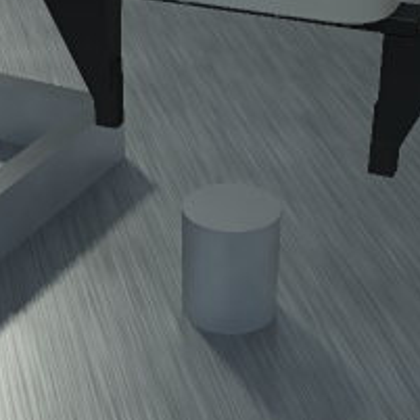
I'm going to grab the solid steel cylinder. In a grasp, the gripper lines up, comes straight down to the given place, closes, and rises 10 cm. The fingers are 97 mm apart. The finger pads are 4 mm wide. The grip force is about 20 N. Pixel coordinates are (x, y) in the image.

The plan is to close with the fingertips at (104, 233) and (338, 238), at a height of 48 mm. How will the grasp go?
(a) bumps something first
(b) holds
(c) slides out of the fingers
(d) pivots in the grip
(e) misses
c
